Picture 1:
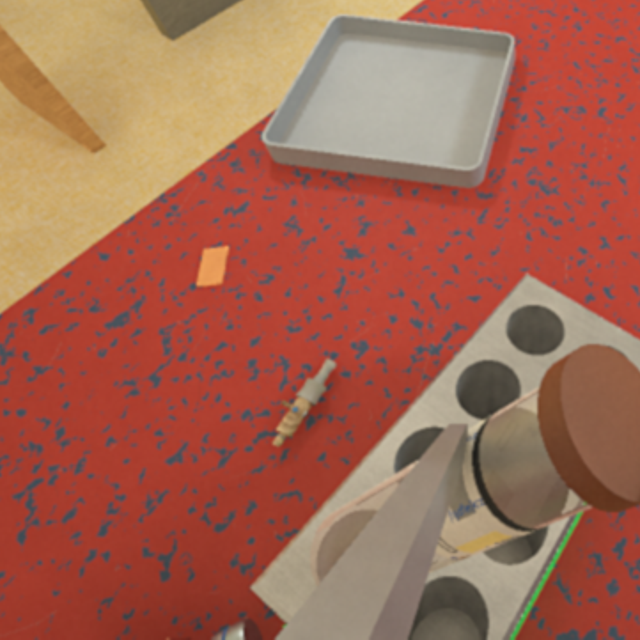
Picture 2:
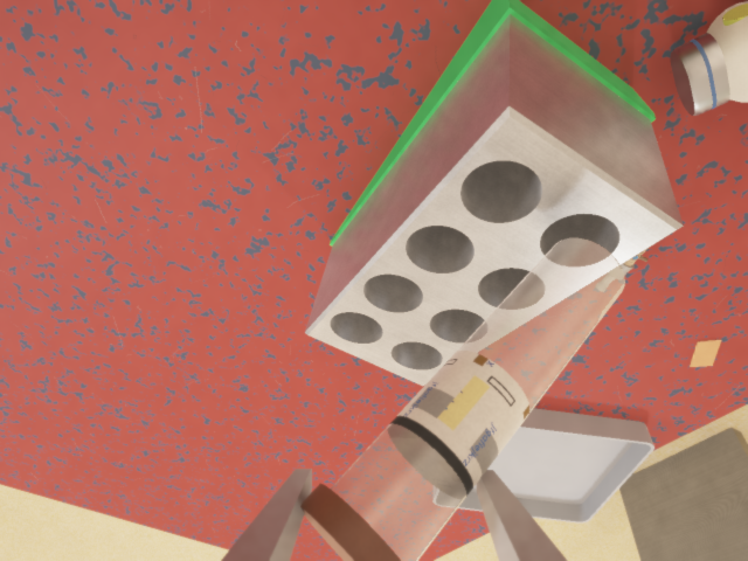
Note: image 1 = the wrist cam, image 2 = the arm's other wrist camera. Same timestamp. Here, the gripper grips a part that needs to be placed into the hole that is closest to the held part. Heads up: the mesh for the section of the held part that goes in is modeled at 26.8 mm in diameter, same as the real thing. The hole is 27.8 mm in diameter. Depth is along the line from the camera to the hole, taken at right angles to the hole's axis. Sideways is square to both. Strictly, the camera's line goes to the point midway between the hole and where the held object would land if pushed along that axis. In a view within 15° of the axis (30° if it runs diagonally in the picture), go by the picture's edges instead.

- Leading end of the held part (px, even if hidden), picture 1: (351, 552)
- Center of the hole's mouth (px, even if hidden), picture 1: (359, 553)
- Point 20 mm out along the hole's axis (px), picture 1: (353, 535)
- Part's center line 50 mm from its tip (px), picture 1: (438, 508)
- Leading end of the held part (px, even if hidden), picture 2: (586, 268)
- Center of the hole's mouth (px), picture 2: (578, 241)
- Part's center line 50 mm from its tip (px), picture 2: (504, 366)
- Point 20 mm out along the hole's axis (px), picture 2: (583, 282)
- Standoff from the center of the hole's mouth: 17.3 mm
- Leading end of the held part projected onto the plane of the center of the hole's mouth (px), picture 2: (582, 233)
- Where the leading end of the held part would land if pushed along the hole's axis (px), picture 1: (356, 567)

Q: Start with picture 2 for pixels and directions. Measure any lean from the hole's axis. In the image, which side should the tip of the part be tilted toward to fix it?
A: Left

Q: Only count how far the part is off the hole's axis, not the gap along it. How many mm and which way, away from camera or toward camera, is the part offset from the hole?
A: 3.8 mm toward the camera.

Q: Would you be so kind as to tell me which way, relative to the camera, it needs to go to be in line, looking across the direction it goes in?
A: Away from the camera
